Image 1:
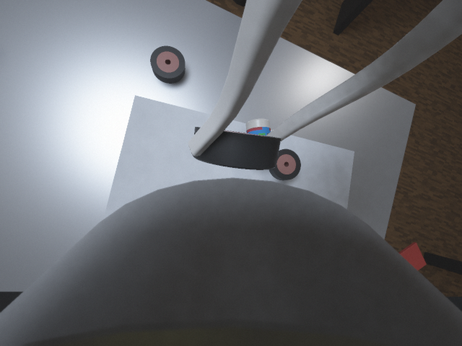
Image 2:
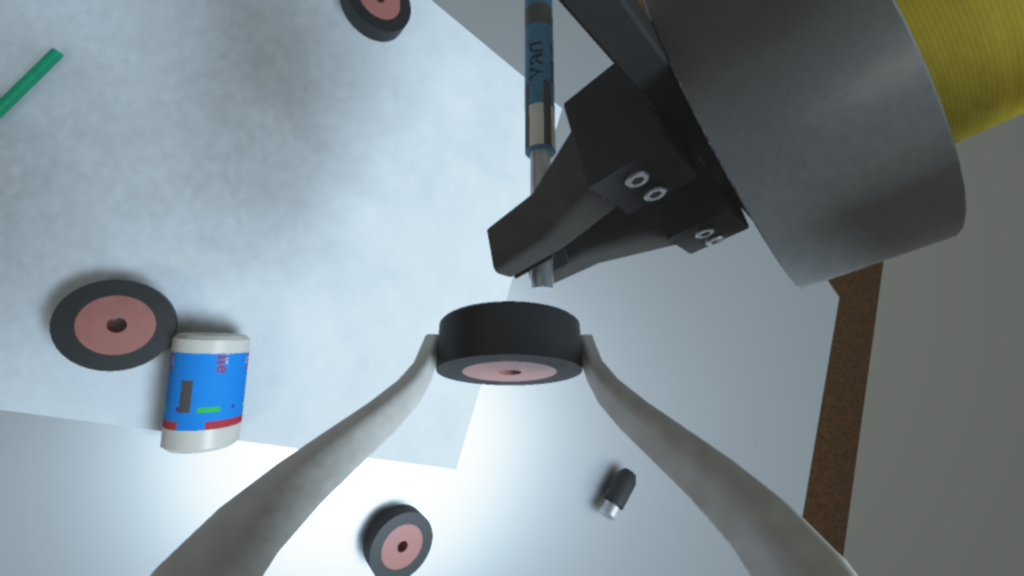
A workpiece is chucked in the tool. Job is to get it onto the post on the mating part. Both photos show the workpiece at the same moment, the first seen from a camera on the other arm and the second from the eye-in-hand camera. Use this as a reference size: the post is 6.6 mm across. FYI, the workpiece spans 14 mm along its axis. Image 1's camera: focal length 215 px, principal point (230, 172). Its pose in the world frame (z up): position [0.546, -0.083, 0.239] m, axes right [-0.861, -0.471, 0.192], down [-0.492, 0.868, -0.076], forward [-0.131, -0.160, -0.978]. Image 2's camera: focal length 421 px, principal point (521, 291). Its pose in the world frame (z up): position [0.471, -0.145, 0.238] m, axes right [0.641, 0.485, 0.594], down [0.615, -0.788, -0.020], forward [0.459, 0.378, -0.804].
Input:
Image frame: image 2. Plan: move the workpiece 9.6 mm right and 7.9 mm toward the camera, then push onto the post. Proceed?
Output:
No. Tilt the workpiece's tail end 9 deg away from the camera, pivoting on its leading end. Then make that move, and push it straight on.

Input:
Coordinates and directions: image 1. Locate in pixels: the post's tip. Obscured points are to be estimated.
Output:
(233, 182)

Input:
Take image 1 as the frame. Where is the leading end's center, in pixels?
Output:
(234, 160)

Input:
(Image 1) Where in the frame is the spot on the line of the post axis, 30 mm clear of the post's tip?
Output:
(234, 114)

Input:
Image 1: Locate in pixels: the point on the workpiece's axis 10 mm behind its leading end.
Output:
(236, 141)

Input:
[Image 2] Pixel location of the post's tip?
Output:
(542, 289)

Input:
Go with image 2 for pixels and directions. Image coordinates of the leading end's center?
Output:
(509, 325)

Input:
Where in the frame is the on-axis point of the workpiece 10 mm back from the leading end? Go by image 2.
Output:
(509, 357)

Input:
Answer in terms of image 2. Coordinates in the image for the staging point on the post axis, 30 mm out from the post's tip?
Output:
(543, 396)

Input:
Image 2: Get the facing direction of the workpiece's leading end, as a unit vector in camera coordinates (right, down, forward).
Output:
[-0.01, -0.92, 0.39]

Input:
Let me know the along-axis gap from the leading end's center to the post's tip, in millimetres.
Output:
9.2 mm

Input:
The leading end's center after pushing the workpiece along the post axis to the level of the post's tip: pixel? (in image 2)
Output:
(510, 295)

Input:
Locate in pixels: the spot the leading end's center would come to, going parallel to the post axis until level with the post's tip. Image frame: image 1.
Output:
(233, 178)

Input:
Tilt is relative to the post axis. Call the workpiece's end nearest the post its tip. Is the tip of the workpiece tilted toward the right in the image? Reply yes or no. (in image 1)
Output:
no

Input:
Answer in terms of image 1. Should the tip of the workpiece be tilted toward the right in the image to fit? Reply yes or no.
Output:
yes
